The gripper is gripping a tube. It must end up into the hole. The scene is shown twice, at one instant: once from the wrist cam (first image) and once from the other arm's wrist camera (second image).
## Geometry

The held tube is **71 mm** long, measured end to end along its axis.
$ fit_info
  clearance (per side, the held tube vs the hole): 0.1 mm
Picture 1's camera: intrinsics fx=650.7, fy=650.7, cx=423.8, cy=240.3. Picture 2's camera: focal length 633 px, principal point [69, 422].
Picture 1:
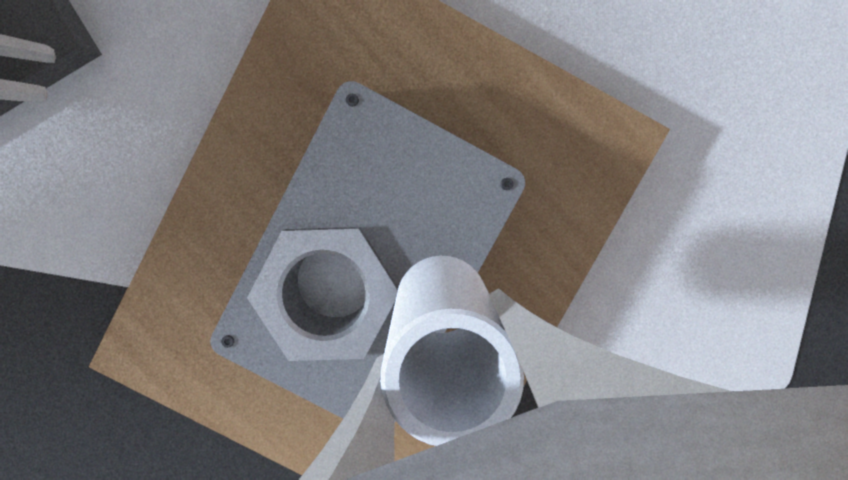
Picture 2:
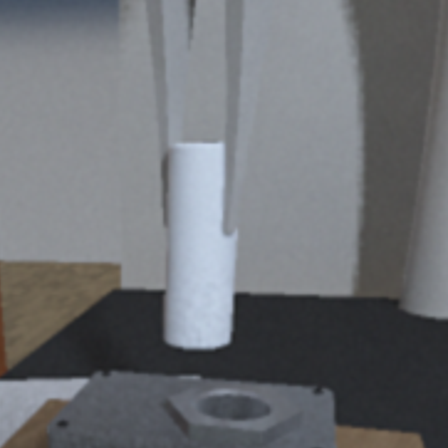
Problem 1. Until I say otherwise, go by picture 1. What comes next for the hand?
Move the tube 36.3 mm left and 1.4 mm toward the bottom of the picture. Then guide it straight in.
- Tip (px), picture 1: [441, 300]
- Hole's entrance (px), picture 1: [323, 295]
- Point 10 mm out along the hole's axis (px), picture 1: [317, 302]
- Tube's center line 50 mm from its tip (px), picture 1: [448, 347]
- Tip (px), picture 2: [196, 338]
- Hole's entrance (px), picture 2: [232, 404]
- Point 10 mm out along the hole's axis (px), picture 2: [234, 377]
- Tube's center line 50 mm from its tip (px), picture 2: [203, 206]
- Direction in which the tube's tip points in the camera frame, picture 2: [0.04, 0.91, 0.41]
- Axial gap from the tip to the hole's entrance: 13.8 mm
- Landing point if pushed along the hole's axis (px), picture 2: [195, 371]
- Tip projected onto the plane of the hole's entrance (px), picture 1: [440, 291]
